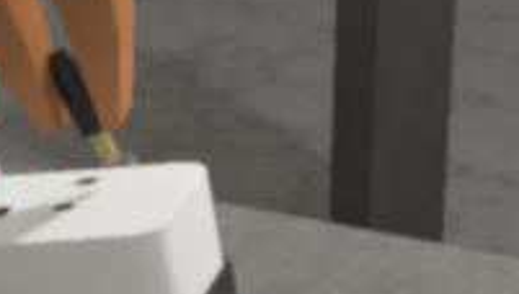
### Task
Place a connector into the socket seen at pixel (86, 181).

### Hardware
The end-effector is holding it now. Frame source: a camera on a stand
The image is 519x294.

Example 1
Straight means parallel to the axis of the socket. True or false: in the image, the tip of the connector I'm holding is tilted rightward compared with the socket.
True

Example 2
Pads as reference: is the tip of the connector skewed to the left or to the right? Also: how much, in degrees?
right, 17 degrees

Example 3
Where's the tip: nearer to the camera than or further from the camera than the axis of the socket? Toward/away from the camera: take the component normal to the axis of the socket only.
nearer

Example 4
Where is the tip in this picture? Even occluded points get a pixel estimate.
(113, 161)

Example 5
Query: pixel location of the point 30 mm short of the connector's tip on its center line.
(69, 77)

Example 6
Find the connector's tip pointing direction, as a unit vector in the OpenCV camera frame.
[0.40, 0.87, 0.28]

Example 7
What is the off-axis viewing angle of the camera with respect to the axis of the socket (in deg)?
73 degrees

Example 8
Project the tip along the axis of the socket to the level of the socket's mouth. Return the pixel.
(117, 184)

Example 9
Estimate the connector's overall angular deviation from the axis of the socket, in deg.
17 degrees
